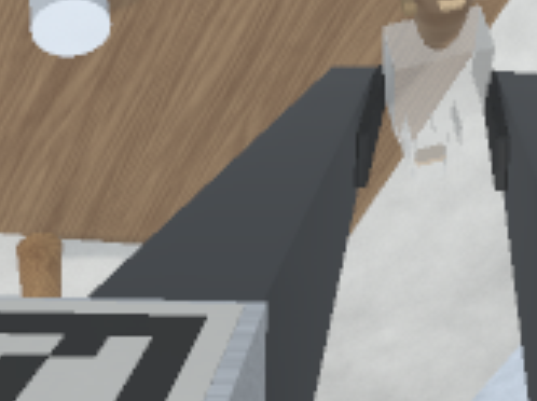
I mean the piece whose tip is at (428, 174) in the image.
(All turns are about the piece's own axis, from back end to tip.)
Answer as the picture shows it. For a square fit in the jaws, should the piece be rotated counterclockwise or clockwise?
Clockwise
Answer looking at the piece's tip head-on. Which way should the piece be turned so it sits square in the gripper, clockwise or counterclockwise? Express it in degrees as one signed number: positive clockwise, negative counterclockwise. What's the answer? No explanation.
-17
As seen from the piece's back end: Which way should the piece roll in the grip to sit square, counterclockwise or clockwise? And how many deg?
17° clockwise
